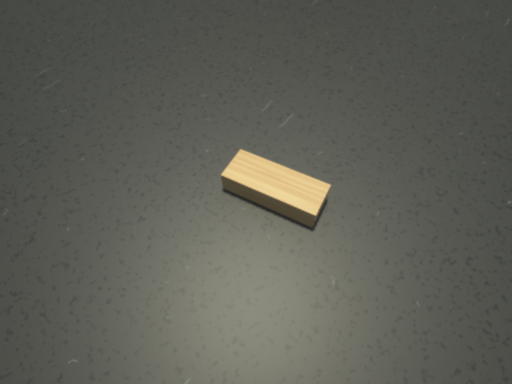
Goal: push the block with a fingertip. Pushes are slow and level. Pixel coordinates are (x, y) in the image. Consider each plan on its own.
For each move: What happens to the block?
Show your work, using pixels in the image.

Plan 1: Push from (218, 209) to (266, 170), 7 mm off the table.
Center of mass: (274, 186)
Looking along the push, its line passes 11 mm left of the center of mass.
Pushing on the left turns it clockwise.
Answer: It slides, and turns clockwise by about 50° (seen from above).

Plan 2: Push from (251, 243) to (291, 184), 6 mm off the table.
Center of mass: (274, 186)
Looking along the push, its line passes 8 mm right of the center of mass.
Pushing on the right turns it counterclockwise.
Answer: It slides, and turns counterclockwise by about 30° (seen from above).

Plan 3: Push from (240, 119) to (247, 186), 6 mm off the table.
Center of mass: (274, 186)
Looking along the push, its line passes 15 mm right of the center of mass.
Pushing on the right turns it counterclockwise.
Answer: It slides, and turns counterclockwise by about 45° (seen from above).

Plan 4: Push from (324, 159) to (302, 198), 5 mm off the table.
Center of mass: (274, 186)
Looking along the push, its line passes 17 mm left of the center of mass.
Pushing on the left turns it clockwise.
Answer: It slides, and turns clockwise by about 40° (seen from above).

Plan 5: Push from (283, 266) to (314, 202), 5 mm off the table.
Center of mass: (274, 186)
Looking along the push, its line passes 24 mm right of the center of mass.
Pushing on the right turns it counterclockwise.
Answer: It slides, and turns counterclockwise by about 35° (seen from above).

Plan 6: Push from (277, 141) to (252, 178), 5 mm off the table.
Center of mass: (274, 186)
Looking along the push, its line passes 15 mm right of the center of mass.
Pushing on the right turns it counterclockwise.
Answer: It slides, and turns counterclockwise by about 40° (seen from above).
